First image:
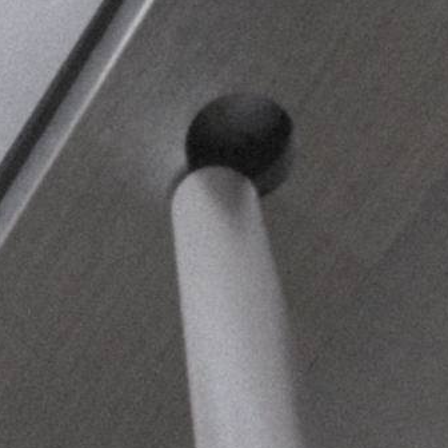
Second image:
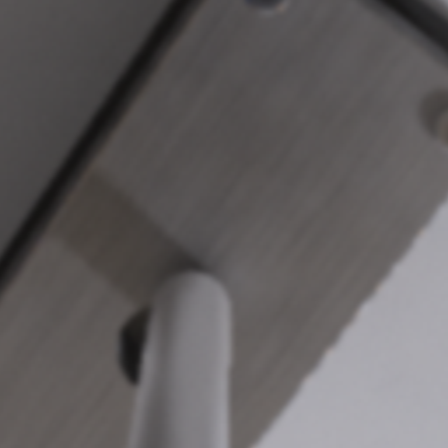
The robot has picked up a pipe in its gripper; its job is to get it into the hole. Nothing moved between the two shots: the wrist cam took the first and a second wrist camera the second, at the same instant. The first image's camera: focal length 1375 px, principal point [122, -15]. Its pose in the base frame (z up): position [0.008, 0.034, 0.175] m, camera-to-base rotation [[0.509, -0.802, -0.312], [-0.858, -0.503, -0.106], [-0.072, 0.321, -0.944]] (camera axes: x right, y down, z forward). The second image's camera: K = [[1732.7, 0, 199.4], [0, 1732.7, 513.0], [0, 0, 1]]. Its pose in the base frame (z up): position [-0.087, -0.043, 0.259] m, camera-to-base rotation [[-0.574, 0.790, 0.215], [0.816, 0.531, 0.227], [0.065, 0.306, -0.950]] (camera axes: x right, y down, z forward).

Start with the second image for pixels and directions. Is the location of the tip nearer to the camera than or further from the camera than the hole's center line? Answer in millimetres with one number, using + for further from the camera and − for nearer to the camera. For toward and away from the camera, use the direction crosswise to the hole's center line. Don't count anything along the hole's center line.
-6.9
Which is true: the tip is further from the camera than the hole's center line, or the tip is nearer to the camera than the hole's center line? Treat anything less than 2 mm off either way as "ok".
nearer
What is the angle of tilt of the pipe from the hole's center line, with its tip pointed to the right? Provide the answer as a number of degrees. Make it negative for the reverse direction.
0
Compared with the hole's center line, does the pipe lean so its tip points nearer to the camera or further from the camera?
further
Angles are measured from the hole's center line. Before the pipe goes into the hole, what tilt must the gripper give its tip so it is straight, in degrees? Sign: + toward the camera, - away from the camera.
+2°
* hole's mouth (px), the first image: [241, 147]
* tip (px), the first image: [215, 207]
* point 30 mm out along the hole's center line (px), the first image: [267, 246]
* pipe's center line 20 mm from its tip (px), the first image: [229, 285]
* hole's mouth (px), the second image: [165, 350]
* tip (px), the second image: [191, 309]
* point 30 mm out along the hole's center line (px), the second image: [156, 432]
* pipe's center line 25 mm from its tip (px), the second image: [185, 363]
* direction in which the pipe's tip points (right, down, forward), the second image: [0.02, -0.37, 0.93]
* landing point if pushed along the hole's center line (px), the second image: [191, 304]
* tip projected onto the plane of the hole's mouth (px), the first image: [214, 201]
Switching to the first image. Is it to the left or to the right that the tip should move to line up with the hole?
right
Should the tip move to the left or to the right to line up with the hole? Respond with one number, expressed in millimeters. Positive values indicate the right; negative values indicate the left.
4.5
